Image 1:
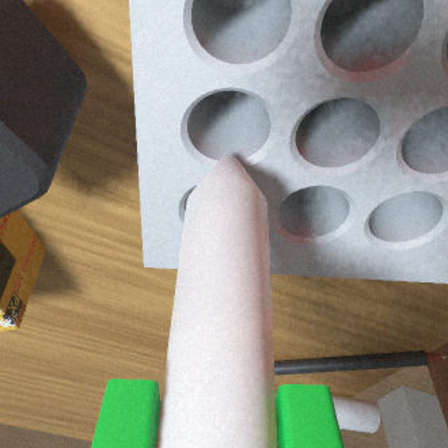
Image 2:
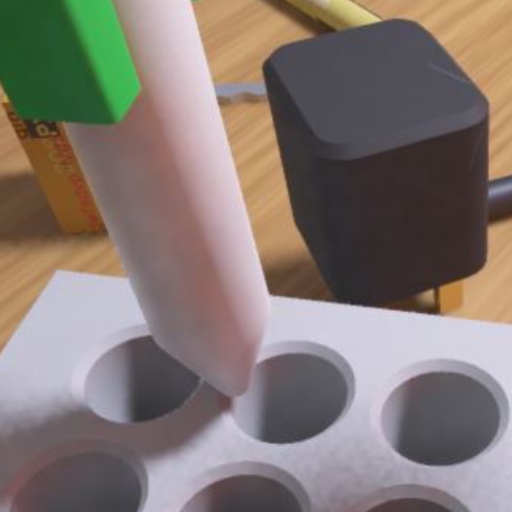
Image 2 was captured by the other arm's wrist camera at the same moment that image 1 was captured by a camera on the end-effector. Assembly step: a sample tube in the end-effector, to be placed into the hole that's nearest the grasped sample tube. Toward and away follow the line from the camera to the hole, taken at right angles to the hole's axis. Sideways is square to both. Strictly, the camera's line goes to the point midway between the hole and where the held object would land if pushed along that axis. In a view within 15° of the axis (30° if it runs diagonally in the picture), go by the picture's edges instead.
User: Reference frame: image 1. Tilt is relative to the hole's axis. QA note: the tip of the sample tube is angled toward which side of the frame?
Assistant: Right

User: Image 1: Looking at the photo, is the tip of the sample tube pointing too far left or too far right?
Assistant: It's pointing too far right.

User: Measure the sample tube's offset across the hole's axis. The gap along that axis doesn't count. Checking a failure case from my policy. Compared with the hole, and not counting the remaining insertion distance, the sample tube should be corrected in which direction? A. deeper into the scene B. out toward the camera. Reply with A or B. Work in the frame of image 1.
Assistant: B

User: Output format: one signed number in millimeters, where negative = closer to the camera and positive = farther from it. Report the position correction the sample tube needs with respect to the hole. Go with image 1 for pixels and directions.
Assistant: -9.3
